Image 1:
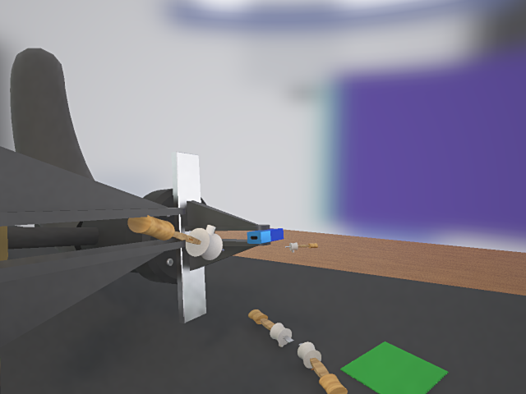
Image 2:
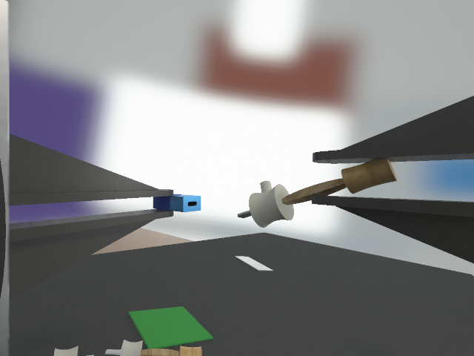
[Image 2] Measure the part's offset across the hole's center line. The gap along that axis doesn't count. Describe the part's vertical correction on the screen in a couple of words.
Move it up

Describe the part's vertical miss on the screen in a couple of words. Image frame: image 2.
Too far down

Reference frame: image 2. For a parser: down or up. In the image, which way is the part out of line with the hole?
down

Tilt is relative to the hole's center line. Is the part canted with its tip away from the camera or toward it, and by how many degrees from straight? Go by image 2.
Tip toward the camera, 6°

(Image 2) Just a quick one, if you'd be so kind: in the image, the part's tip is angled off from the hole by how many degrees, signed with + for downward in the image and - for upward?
+20°

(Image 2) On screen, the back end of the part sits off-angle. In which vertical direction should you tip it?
Down

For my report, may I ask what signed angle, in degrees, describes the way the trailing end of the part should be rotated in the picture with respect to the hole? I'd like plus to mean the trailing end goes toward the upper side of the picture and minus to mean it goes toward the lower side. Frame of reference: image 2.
-20°
